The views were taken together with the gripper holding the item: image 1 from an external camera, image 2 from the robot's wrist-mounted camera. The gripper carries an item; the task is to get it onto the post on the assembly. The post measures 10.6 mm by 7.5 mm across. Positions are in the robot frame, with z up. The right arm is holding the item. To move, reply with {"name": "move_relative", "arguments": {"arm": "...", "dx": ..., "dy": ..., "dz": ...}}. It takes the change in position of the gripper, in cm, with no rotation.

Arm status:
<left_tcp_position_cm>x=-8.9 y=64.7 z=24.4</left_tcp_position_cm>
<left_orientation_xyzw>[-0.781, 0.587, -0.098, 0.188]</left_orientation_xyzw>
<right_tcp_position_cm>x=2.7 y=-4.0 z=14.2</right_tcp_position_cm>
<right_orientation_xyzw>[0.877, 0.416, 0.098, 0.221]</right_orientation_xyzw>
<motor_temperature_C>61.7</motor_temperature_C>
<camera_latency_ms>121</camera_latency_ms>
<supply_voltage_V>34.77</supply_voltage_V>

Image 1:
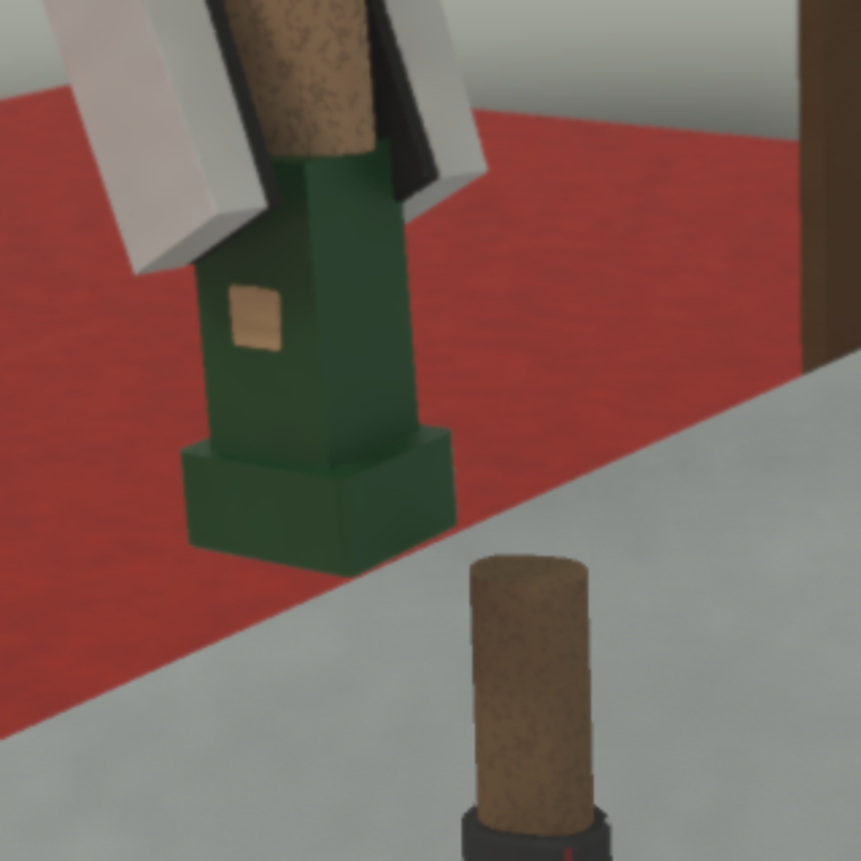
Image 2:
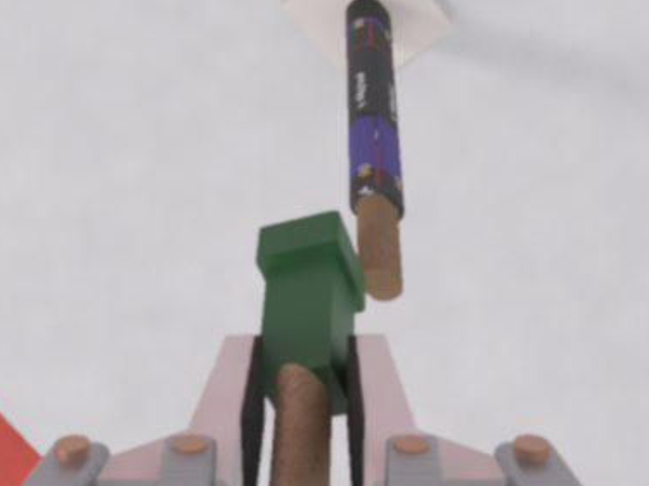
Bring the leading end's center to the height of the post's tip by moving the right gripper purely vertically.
{"name": "move_relative", "arguments": {"arm": "right", "dx": 0.0, "dy": 0.0, "dz": -0.3}}
